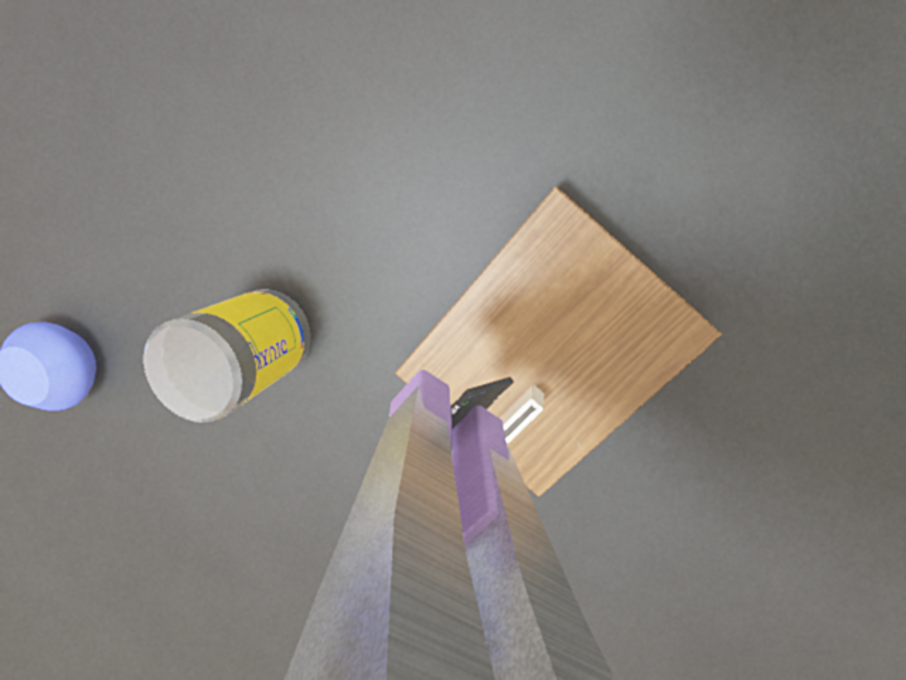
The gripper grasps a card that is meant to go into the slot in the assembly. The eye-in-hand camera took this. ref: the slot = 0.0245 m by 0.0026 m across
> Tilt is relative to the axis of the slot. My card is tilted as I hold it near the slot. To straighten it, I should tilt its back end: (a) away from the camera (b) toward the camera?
a
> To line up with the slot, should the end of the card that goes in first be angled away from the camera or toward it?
toward
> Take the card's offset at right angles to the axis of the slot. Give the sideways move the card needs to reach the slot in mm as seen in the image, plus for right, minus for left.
+10 mm
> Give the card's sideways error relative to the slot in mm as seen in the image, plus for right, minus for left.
-10 mm
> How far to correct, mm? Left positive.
-10 mm
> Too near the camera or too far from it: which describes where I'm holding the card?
Too near the camera.
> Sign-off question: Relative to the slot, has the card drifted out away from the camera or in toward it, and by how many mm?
In toward the camera, 17 mm
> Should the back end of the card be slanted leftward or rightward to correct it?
It should be slanted rightward.
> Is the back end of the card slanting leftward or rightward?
It slants leftward.
